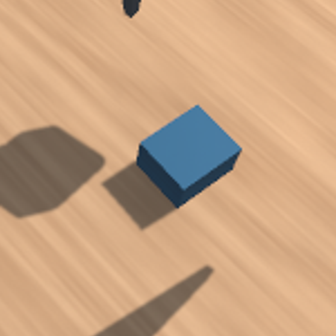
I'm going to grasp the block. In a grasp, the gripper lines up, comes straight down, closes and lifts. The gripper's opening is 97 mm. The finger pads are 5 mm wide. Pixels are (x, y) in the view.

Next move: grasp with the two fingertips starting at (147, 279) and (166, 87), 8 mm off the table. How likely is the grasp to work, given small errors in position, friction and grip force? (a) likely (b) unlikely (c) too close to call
b
